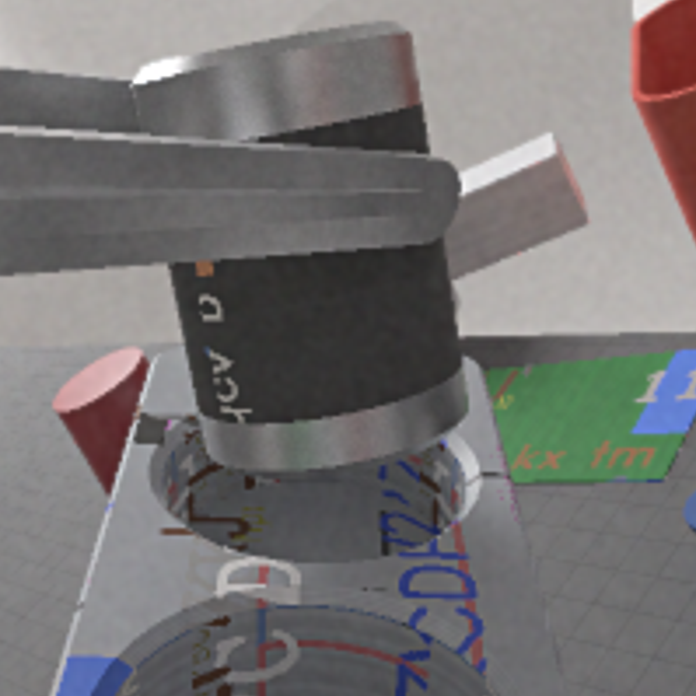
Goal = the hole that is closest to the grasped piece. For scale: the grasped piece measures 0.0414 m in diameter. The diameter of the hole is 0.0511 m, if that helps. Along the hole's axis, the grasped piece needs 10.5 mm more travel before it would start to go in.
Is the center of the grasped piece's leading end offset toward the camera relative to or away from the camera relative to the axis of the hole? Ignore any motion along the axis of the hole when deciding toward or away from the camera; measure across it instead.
toward
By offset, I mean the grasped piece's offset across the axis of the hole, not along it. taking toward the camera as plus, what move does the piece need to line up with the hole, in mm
-8 mm
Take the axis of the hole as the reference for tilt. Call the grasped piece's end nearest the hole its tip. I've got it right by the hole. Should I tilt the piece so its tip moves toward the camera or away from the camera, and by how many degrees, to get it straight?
Tip away from the camera, 13°
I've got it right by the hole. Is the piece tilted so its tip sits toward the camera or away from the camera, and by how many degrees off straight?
Tip toward the camera, 13°
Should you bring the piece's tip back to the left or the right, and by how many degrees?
The left, 12°
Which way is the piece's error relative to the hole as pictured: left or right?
Right
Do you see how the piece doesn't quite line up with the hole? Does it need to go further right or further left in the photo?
It needs to go further left.
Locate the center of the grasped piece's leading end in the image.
(339, 435)
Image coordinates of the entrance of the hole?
(314, 464)
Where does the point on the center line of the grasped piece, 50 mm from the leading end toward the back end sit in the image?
(281, 115)
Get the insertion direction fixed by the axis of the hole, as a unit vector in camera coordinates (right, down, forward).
[-0.01, 0.90, 0.43]
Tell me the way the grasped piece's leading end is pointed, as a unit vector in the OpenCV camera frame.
[0.18, 0.96, 0.21]
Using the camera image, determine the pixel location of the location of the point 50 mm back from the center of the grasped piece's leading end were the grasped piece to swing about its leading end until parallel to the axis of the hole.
(350, 120)
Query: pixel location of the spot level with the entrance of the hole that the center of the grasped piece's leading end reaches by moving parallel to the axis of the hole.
(337, 492)
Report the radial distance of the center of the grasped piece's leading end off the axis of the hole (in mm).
9 mm
